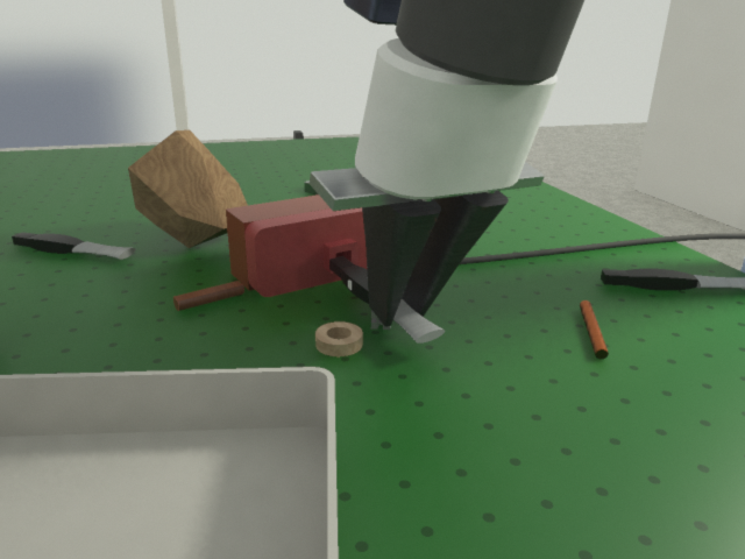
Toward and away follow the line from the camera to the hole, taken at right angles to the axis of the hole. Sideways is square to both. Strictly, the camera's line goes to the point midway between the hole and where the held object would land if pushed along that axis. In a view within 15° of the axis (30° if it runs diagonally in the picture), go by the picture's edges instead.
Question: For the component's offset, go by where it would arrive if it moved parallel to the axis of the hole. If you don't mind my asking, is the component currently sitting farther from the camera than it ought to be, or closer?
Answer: closer

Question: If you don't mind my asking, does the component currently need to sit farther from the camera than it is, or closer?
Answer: farther

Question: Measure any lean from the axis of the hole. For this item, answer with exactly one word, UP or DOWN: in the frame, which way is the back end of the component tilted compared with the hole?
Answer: DOWN

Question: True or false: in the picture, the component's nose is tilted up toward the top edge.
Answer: True

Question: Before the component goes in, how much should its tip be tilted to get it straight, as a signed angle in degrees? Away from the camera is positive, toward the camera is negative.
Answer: +2°

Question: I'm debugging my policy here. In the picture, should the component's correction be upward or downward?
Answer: Upward

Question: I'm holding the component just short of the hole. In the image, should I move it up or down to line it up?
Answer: up

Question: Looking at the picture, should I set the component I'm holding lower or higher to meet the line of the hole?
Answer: higher
